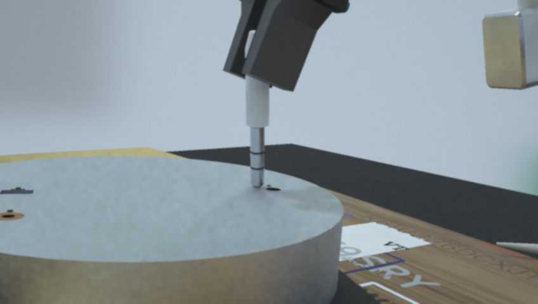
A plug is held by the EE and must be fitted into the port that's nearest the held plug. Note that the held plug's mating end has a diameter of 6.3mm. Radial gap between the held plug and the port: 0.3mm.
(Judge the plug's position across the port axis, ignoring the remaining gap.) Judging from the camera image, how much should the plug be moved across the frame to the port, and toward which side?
7.4 mm toward the right
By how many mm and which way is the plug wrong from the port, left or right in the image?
7.4 mm left
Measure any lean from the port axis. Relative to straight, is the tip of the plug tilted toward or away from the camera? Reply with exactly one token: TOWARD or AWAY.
AWAY
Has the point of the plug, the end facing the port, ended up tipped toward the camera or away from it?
Away from it
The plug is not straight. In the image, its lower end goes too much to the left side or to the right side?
right
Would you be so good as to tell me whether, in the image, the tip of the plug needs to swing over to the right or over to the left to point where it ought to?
It needs to swing 3° over to the left.
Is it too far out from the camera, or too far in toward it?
Too far out from the camera, 3.3 mm.
